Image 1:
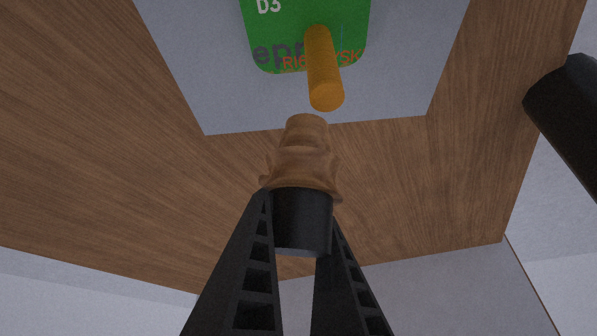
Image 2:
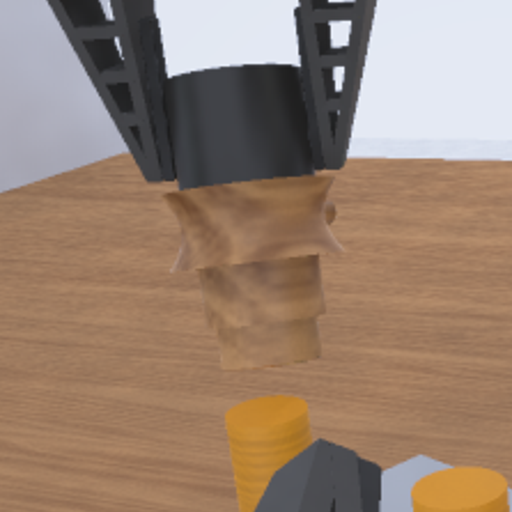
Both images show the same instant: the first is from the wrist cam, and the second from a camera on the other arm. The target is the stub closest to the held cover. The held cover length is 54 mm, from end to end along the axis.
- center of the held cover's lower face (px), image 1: (306, 125)
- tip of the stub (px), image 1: (327, 98)
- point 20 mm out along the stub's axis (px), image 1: (332, 132)
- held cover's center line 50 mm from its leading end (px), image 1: (296, 242)
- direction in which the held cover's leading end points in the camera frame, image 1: [0.09, -0.91, 0.41]
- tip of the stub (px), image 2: (266, 411)
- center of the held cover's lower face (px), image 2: (273, 363)
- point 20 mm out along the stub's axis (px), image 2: (250, 304)
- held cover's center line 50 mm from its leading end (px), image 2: (235, 95)
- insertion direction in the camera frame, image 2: [0.07, 0.94, 0.33]
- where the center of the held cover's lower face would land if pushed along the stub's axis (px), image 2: (275, 382)
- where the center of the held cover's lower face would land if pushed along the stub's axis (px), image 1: (306, 119)
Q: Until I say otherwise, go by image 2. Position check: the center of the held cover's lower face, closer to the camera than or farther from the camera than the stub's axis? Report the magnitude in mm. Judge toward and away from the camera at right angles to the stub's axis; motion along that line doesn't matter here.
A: farther, 14 mm
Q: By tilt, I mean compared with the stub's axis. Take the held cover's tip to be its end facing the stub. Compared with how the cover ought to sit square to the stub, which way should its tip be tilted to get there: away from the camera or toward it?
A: Away from the camera
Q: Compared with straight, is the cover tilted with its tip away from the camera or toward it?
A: It's tilted with its tip toward the camera.
